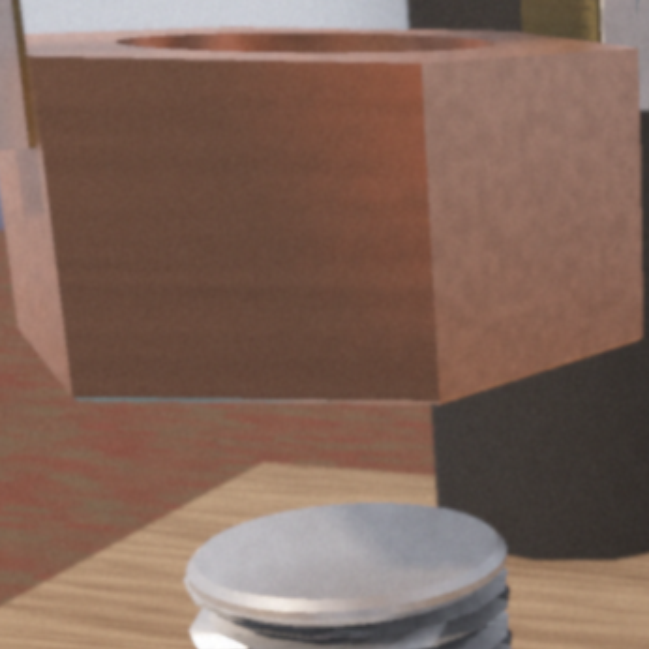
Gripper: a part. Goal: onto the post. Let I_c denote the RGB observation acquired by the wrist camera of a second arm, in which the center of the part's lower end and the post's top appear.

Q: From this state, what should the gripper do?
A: It's lined up and straight, so slide it straight on.
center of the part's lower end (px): [333, 336]
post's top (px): [349, 547]
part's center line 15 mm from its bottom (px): [317, 122]
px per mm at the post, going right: 13.9
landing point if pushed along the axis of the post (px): [348, 546]
